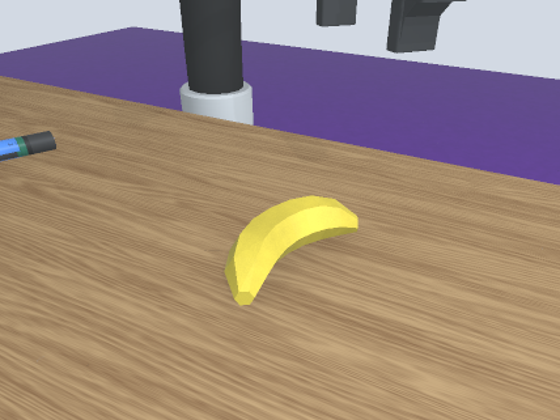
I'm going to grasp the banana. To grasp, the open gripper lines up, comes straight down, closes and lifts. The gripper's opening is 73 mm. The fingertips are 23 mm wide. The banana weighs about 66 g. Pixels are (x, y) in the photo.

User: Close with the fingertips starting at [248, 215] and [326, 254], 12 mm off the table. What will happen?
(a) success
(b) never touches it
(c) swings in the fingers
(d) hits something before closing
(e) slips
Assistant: a
